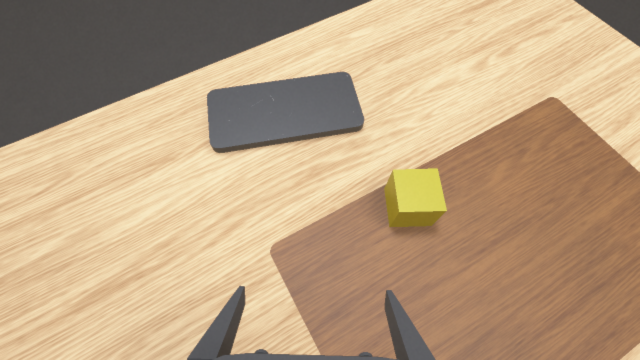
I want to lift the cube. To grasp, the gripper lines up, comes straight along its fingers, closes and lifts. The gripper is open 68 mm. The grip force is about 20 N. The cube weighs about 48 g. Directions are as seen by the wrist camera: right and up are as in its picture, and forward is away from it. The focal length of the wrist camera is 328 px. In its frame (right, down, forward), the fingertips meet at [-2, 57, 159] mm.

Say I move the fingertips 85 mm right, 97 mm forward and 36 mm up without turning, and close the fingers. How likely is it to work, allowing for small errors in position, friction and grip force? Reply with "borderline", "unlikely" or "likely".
borderline

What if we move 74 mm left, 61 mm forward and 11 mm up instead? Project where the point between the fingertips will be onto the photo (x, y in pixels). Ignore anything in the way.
[206, 247]

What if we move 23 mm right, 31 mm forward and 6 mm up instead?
[354, 266]

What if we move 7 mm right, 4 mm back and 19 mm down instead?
[329, 339]

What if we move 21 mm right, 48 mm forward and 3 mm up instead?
[348, 264]

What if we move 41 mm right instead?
[399, 296]

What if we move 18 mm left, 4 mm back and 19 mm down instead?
[277, 339]

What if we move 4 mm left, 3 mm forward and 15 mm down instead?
[307, 325]
